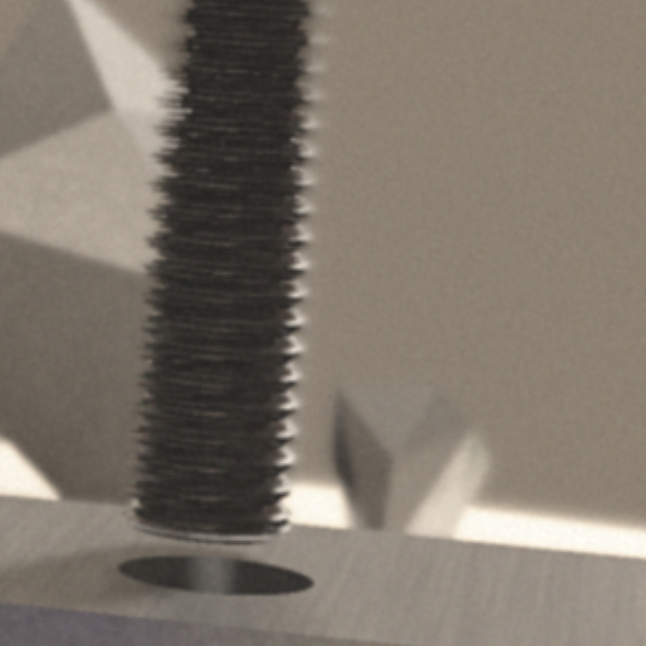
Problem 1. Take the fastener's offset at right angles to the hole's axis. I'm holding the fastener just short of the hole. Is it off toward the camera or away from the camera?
It's off away from the camera.

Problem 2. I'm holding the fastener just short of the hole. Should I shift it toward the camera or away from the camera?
I should shift it toward the camera.

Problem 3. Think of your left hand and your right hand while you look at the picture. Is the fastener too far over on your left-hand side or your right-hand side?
It's too far over on the left-hand side.
